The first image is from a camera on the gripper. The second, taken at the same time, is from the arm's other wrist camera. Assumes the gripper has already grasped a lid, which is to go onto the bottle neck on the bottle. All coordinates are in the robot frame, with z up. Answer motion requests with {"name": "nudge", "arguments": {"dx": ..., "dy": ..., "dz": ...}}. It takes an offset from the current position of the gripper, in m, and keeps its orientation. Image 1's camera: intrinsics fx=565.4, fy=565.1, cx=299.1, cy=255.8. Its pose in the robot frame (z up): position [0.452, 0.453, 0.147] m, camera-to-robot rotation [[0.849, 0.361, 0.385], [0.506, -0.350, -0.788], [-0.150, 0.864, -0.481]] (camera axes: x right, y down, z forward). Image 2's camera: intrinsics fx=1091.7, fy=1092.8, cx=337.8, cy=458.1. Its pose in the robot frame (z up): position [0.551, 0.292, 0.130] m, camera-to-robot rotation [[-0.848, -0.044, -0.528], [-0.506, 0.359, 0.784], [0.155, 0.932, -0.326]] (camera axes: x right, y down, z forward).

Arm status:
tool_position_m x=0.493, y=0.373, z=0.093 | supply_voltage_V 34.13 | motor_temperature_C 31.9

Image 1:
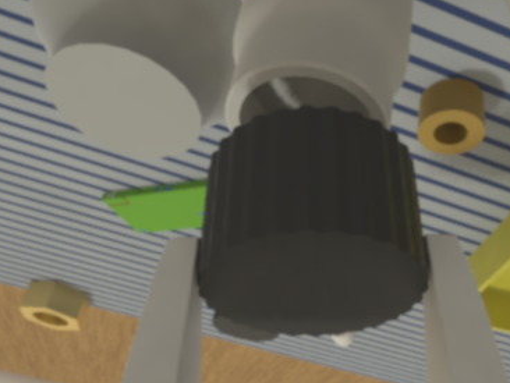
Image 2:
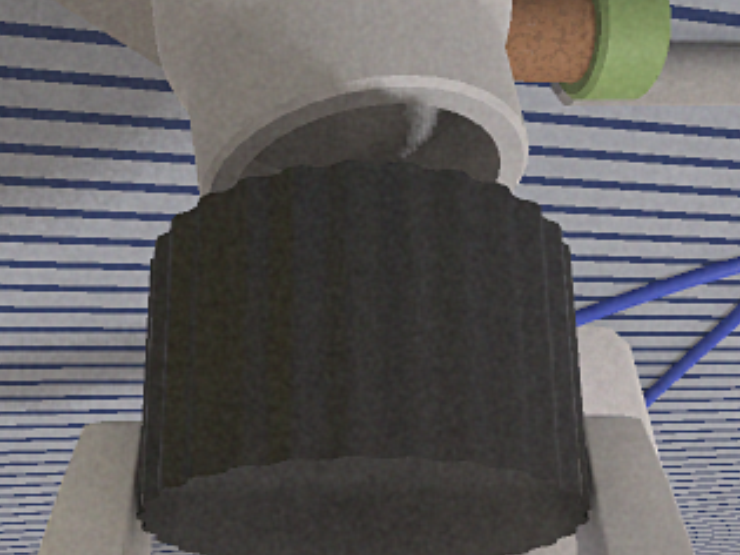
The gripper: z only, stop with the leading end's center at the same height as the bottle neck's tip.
{"name": "nudge", "arguments": {"dx": 0.000, "dy": 0.000, "dz": -0.011}}
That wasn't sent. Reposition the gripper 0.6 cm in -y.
{"name": "nudge", "arguments": {"dx": 0.000, "dy": -0.006, "dz": 0.000}}
